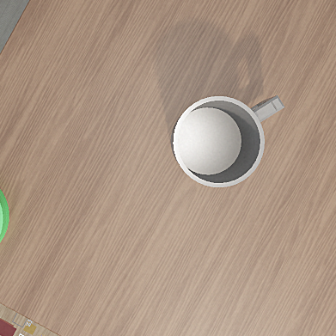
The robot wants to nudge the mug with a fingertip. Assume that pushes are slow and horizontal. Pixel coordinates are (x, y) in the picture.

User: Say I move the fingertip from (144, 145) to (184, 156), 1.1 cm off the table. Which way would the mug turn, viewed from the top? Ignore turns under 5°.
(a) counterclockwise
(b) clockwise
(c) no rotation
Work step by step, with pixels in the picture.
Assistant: In the picture, it goes mostly right.
The center of mass is at (217, 137).
The push's line passes below the center of mass.
Pushing right, below the center of mass, turns it counterclockwise.
Answer: a
